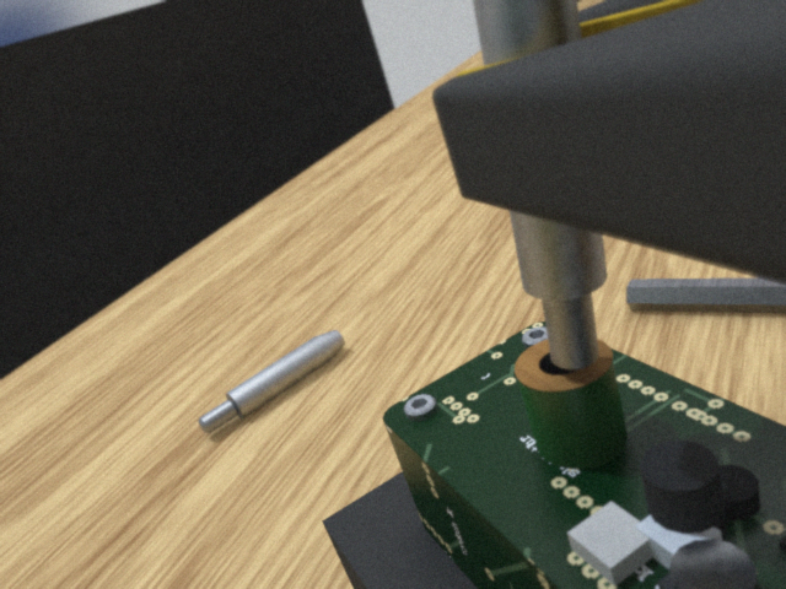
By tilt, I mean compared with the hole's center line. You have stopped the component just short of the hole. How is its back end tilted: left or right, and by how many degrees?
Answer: Right, 4°

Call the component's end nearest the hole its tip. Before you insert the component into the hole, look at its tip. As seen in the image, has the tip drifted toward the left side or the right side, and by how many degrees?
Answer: The left side, 4 degrees

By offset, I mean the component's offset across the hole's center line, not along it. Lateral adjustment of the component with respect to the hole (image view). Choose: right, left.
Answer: Left

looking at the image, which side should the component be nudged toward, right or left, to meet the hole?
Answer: left

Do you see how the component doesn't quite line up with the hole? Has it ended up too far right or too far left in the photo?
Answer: It's ended up too far right.

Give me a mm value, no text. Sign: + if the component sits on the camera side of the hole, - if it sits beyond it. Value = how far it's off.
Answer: 2.3

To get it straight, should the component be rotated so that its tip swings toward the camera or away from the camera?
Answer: Toward the camera

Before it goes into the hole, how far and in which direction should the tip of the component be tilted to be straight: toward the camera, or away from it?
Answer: 2° toward the camera
